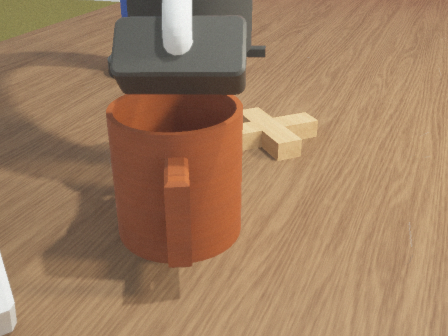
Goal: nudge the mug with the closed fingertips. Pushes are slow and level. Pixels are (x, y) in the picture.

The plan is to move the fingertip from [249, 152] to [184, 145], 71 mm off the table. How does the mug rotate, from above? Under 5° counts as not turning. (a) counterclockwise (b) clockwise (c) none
b
